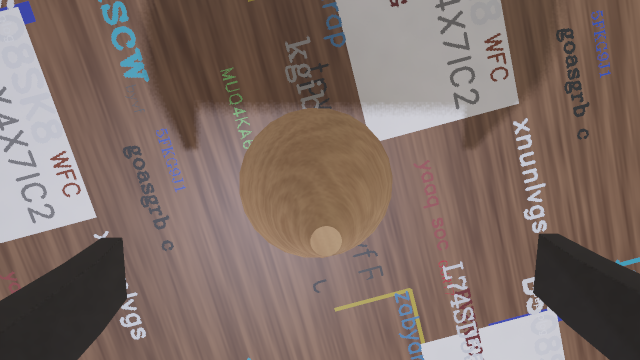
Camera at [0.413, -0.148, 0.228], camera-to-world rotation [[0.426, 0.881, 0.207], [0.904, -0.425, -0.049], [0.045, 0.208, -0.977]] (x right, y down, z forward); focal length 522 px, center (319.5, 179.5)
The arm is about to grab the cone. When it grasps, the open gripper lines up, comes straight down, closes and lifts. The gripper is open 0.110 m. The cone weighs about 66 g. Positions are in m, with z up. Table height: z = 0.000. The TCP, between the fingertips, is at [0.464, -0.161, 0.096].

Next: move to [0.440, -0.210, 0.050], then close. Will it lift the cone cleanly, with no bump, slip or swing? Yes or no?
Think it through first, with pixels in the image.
Open fingertips: [7, 217] and [326, 215]
Their height above the table: 0.050 m
Way in: a finger hits the cone at [331, 226].
Answer: No

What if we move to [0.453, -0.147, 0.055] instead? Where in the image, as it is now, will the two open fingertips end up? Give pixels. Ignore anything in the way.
[184, 175] and [507, 174]

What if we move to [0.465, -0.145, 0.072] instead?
[200, 220] and [551, 217]

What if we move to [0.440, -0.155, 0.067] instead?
[134, 157] and [486, 156]

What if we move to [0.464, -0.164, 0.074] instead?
[141, 244] and [496, 240]
